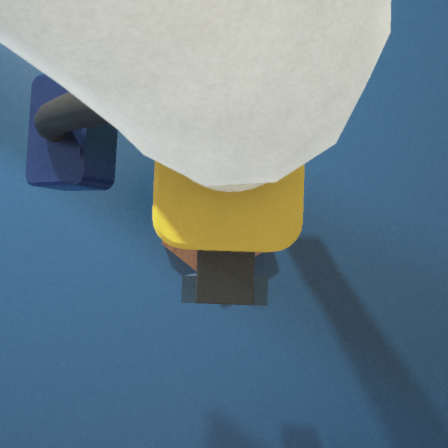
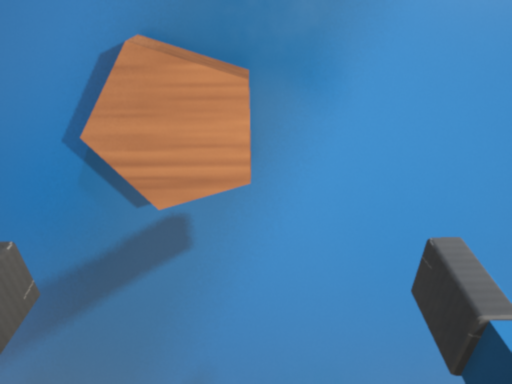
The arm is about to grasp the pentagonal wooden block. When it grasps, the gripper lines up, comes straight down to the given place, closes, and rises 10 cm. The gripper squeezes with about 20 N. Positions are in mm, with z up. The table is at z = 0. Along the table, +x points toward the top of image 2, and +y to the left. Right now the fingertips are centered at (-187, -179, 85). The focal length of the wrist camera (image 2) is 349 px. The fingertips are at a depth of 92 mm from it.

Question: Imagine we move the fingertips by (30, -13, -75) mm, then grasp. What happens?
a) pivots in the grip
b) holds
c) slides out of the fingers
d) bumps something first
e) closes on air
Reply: d
